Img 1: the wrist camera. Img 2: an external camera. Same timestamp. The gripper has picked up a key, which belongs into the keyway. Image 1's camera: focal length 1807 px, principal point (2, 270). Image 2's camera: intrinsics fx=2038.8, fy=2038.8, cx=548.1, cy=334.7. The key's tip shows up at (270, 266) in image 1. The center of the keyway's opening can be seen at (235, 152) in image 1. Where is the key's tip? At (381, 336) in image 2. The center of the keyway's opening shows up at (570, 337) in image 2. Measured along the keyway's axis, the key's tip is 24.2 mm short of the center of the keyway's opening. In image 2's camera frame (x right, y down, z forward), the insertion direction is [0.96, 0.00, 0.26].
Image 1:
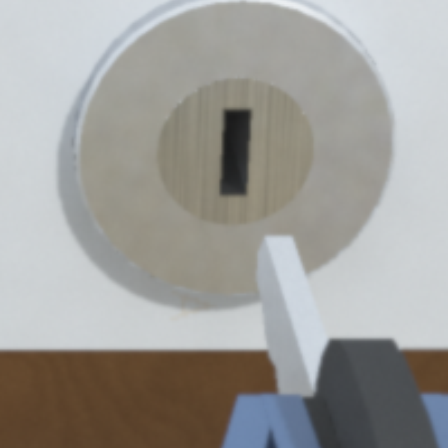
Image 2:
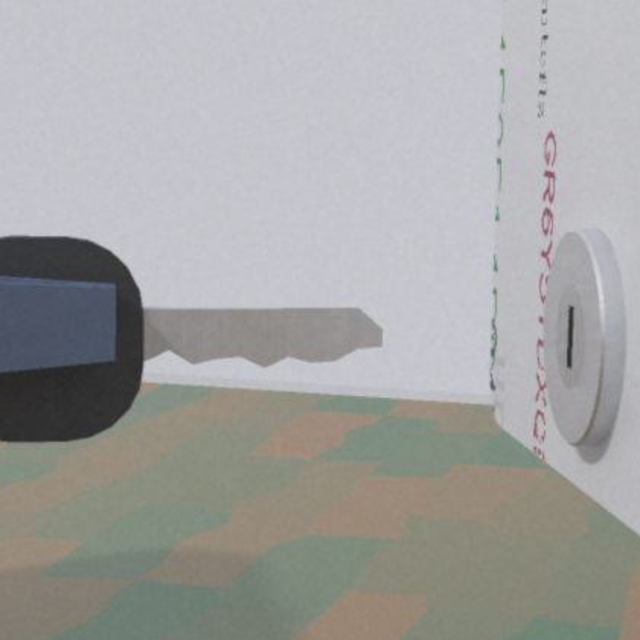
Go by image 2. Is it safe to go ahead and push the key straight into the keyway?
Yes. It's lined up and straight, so slide it straight in.
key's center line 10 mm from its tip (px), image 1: (288, 326)
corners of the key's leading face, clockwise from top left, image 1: (258, 252), (284, 252), (282, 280), (256, 280)
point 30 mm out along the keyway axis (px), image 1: (281, 300)
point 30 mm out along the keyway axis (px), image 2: (335, 337)
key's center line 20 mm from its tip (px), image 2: (217, 337)
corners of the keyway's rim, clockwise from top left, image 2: (569, 304), (574, 307), (572, 369), (566, 366)
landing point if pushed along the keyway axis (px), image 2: (570, 336)
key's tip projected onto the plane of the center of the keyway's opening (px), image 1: (234, 151)
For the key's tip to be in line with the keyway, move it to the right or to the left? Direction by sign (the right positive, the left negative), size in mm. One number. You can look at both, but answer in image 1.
0
